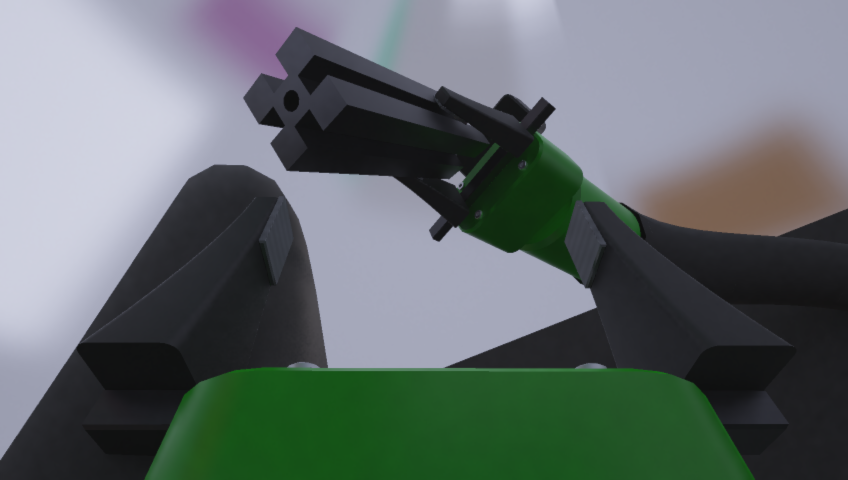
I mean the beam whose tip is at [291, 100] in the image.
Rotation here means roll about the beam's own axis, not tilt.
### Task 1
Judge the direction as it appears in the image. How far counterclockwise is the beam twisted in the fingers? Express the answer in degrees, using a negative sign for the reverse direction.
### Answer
-11
